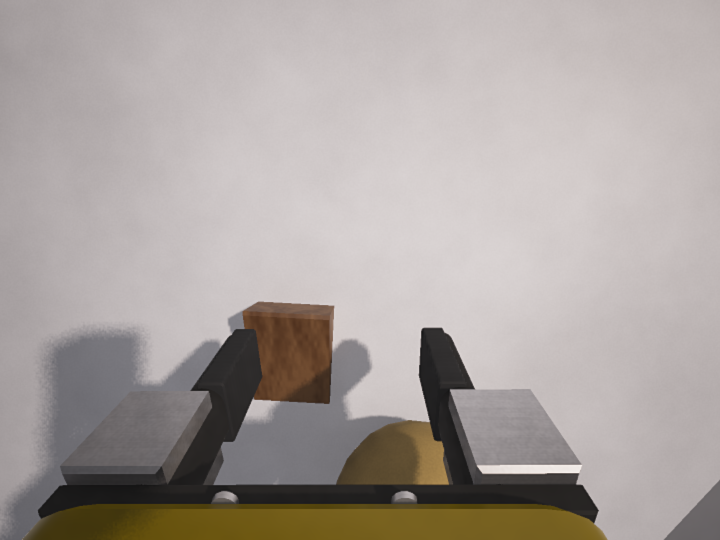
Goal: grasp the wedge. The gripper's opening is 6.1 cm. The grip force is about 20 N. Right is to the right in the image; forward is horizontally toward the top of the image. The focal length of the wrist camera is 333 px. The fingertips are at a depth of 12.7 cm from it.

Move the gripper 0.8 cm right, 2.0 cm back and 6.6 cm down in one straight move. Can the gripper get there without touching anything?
No.

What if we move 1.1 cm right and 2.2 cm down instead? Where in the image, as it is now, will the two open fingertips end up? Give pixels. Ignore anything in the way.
[299, 337] and [436, 336]

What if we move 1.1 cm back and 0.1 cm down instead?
[260, 381] and [418, 380]

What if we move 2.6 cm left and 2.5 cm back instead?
[195, 416] and [351, 416]

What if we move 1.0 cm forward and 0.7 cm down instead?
[264, 324] and [417, 322]

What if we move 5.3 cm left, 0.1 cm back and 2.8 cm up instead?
[55, 387] and [258, 386]

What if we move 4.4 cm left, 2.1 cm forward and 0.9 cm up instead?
[125, 305] and [298, 303]

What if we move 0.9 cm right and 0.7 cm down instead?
[286, 347] and [438, 346]
